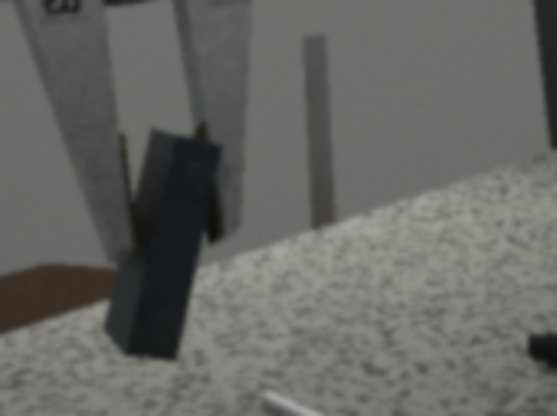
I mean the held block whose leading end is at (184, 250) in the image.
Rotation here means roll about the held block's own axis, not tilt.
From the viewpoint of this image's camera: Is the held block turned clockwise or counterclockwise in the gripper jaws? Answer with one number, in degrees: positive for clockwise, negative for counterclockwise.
+19
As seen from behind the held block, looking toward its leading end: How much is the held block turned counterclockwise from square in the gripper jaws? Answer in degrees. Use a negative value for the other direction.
+19
